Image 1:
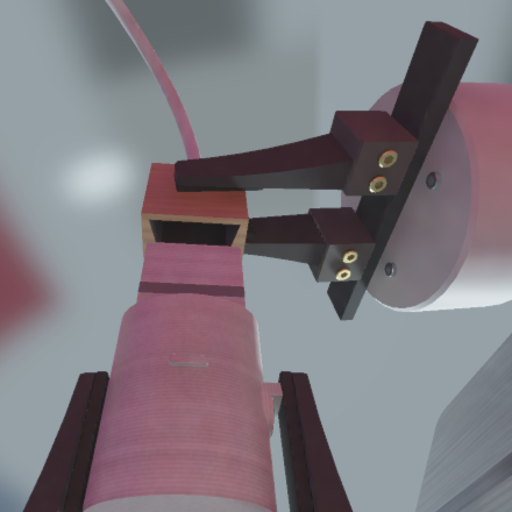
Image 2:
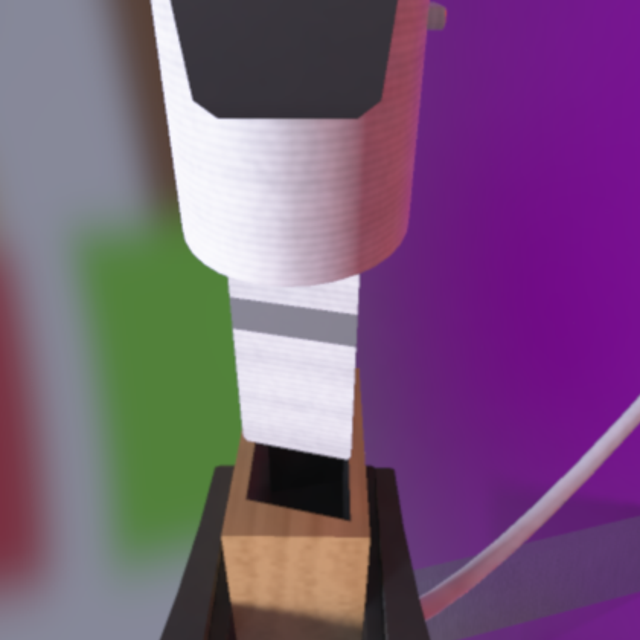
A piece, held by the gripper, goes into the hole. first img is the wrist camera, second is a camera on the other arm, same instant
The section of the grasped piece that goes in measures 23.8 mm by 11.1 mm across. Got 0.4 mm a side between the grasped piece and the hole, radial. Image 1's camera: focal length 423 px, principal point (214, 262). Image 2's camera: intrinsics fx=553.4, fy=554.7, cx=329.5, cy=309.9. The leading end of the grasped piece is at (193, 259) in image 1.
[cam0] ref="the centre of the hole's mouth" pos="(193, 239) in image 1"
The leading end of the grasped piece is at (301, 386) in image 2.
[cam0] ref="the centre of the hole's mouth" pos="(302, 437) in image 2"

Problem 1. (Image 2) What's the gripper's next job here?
It's lined up and straight, so guide it straight in.
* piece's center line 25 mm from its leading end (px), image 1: (189, 335)
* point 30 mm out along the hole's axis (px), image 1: (189, 322)
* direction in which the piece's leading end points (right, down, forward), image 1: [-0.01, -0.67, 0.74]
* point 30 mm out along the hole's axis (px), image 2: (297, 218)
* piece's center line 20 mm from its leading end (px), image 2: (298, 231)
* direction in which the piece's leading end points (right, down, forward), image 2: [-0.01, 0.84, 0.54]
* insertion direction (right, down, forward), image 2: [-0.01, 0.84, 0.54]
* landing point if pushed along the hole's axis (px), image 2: (302, 438)
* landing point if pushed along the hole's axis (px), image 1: (194, 239)
